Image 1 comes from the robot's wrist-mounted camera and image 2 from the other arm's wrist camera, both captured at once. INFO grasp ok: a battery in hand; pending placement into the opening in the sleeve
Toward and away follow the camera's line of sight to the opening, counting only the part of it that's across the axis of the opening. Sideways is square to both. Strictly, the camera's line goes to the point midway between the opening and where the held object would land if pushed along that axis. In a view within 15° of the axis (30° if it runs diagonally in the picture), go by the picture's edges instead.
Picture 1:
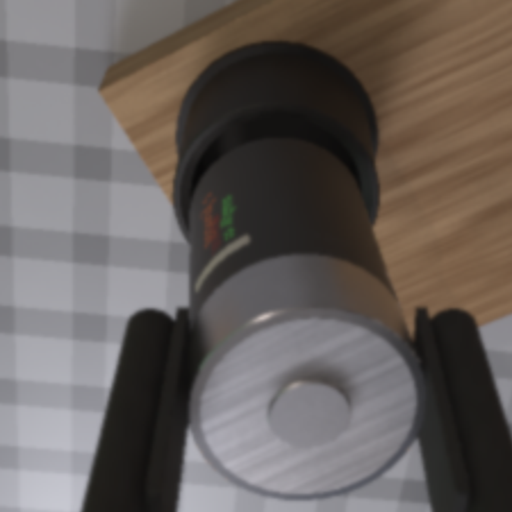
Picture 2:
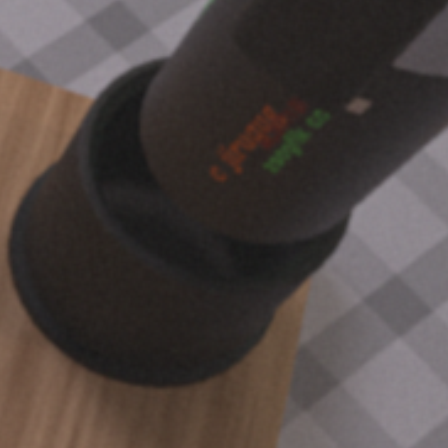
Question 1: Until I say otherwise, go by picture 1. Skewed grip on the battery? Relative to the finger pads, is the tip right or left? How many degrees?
left, 4 deg

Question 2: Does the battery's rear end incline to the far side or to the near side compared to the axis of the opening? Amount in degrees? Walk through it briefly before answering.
If it were straight, the battery would be seen about 28° from end-on
It's seen about 26° from end-on
Its rear end leans 28 - 26 = 2° to the near side, so its tip points to the far side
Answer: near side, 2 deg

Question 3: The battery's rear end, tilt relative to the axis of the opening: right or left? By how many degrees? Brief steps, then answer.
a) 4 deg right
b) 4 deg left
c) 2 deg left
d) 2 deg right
Tip at [276, 217]
50 mm back along its center line: [301, 365]
If it were straight, that would be at [275, 377]
The difference has a component of 26.0 px right
At about 6.8 px/mm, that's 26.0 / 6.8 = 3.8 mm
Its rear end leans asin(3.8 / 50) = 4° that way, so its tip points left
Answer: a

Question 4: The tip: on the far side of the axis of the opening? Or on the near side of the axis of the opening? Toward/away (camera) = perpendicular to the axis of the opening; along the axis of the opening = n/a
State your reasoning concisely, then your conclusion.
Picture 1: tip at [276, 217], opening at [276, 200]
Picture 2: tip at [254, 138], opening at [216, 168]
Let g be the gap along the axis, d the offset away from picture 1's camera, and s the offset to the right in picture 1
s ≈ 0.1 mm
In picture 1 it looks 3.3 mm out along the axis: 0.46 g + 0.89 d = 3.3
In picture 2 it looks 6.2 mm out along the axis: 0.63 g + 0.11 d - 0.77 s = 6.2
Solving: g = 10.2 mm, d = -1.6 mm
Answer: near side
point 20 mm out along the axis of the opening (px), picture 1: [275, 250]
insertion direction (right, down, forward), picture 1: [0.00, -0.51, 0.86]
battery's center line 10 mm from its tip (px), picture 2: [285, 104]
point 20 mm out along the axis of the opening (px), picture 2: [276, 92]
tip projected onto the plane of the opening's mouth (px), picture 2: [224, 176]
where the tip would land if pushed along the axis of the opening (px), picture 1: [277, 193]

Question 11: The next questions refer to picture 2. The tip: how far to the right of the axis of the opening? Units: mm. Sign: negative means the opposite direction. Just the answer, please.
1.6

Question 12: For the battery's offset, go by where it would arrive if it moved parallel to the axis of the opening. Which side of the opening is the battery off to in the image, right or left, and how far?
Right, 1.6 mm
